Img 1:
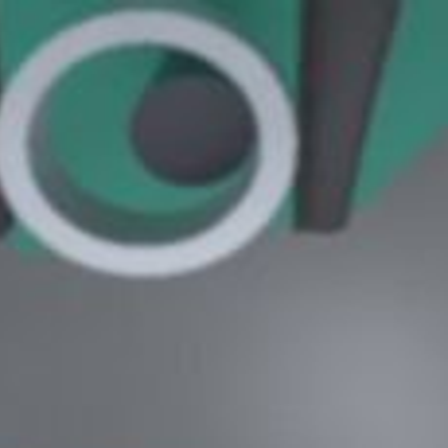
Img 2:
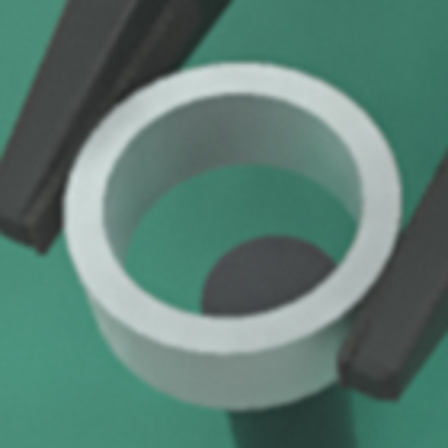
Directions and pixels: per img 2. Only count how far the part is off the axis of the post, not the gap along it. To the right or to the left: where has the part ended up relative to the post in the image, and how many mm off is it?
To the left, 2.0 mm
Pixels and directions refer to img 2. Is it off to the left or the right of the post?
left
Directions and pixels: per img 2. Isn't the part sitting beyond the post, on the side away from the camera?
Yes
